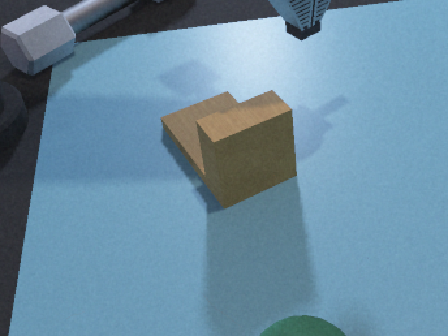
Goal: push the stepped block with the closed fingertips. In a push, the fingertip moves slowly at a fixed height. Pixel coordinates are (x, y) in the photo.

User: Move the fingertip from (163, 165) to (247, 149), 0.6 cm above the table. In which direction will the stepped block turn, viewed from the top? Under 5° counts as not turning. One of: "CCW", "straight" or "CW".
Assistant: CW
